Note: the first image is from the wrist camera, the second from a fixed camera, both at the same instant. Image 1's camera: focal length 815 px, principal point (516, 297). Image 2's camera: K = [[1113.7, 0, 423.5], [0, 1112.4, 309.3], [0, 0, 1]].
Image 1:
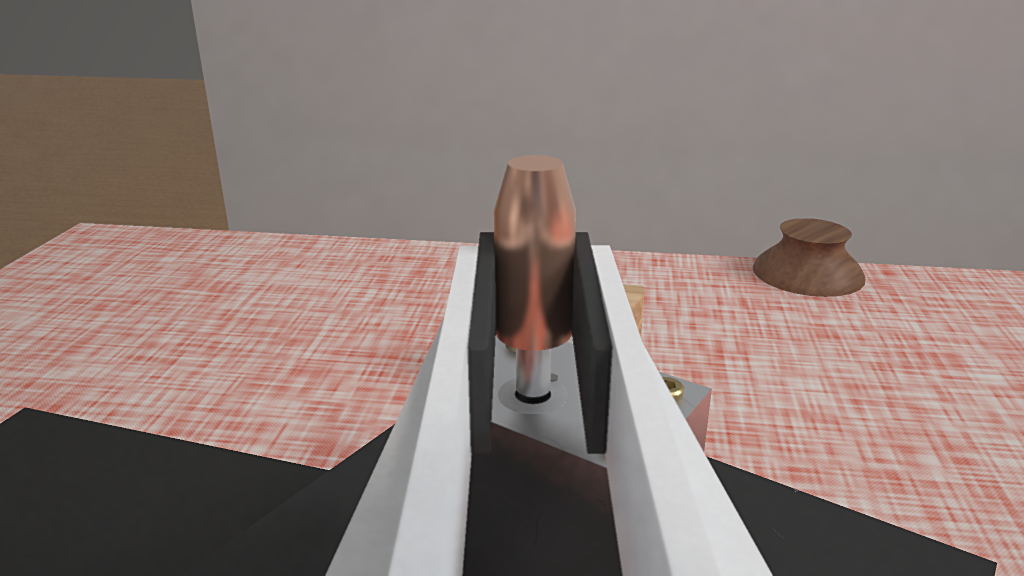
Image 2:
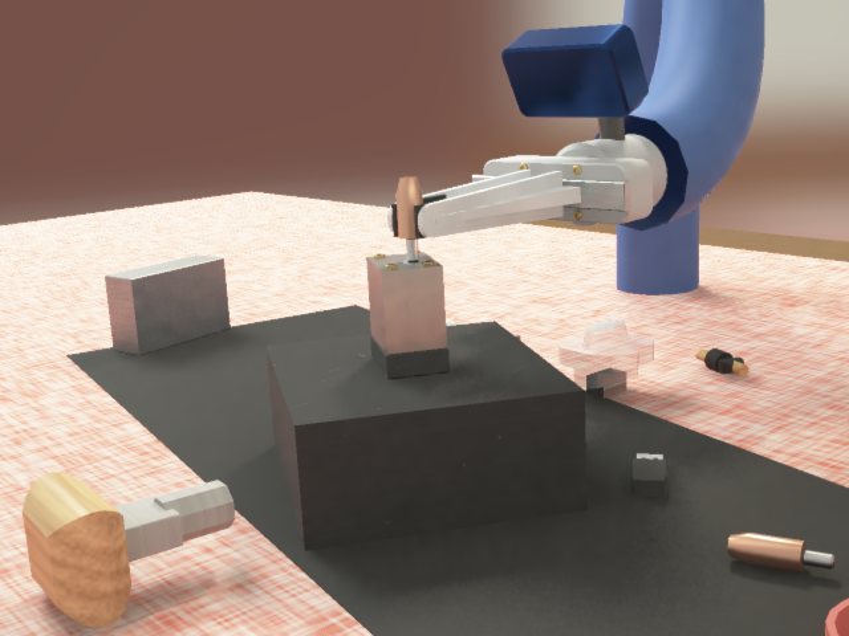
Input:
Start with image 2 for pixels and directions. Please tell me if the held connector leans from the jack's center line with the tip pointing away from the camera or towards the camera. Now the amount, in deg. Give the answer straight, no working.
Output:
0.0°

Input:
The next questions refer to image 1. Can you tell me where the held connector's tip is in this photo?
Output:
(533, 391)

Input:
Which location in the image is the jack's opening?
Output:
(532, 394)

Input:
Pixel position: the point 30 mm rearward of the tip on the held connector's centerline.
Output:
(534, 215)

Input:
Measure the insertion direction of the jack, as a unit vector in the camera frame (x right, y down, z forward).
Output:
[0.00, 0.90, 0.44]

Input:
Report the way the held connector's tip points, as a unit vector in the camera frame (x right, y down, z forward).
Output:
[0.00, 0.90, 0.44]

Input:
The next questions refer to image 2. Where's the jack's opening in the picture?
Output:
(413, 261)

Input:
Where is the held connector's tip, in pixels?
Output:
(413, 261)

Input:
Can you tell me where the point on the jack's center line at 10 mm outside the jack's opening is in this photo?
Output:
(412, 240)

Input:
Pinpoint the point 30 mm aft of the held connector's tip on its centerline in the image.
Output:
(409, 195)

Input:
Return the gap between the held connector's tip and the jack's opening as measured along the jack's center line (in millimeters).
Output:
0.4 mm

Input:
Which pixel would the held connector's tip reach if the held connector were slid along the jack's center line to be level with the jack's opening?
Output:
(413, 261)

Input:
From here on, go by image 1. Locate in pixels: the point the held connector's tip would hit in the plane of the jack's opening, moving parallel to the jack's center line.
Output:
(533, 393)
